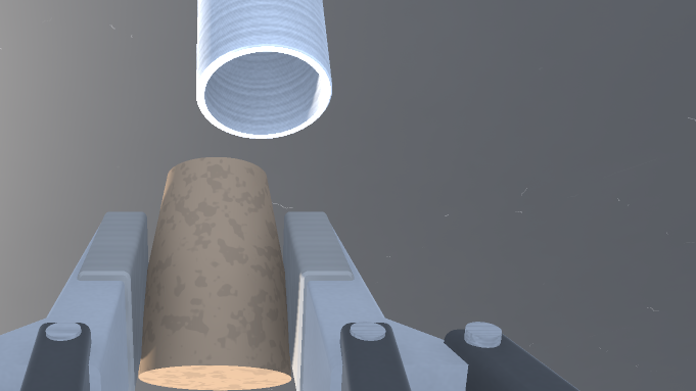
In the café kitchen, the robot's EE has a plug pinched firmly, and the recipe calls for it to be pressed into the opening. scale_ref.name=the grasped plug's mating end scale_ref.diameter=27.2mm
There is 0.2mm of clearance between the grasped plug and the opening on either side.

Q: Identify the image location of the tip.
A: (217, 178)
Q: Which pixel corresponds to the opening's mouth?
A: (263, 95)
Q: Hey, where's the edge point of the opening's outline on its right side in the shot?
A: (323, 94)
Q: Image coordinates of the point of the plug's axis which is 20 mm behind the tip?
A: (216, 270)
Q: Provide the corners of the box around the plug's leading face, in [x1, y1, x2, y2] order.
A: [167, 157, 266, 197]
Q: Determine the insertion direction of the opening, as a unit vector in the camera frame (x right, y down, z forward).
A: [0.00, -0.83, 0.56]
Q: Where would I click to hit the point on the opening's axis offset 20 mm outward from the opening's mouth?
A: (267, 163)
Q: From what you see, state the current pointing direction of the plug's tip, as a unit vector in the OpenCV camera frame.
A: [0.01, -0.94, 0.35]
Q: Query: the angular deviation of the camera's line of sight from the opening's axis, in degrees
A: 47
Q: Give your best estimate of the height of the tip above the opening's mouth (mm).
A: 26.9
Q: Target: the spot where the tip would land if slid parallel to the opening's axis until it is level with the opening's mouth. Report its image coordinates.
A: (217, 83)
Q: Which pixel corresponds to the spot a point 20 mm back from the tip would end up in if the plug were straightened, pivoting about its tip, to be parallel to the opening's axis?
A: (217, 261)
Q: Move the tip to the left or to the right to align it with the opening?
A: right
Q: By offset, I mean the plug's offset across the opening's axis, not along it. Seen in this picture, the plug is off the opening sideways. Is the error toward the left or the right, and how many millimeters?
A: Toward the left, 10.7 mm
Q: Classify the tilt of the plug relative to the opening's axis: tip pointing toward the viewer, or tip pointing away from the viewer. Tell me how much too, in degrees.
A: 13° toward
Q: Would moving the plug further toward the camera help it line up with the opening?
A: No
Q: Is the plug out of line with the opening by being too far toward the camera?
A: Yes
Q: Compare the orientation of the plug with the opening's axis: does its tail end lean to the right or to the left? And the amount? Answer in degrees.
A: 1° left
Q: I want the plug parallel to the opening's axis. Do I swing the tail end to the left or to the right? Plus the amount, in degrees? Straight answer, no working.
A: 1° right
